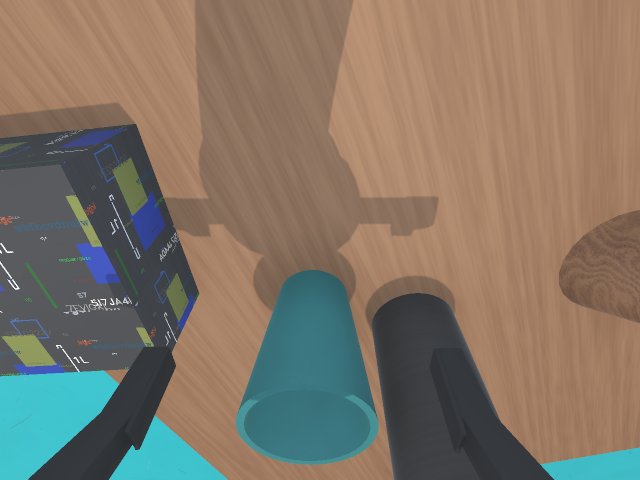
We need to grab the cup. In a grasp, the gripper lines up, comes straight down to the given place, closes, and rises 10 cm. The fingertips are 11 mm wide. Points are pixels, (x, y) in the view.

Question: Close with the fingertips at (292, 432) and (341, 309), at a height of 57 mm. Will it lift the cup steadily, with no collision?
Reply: Yes.
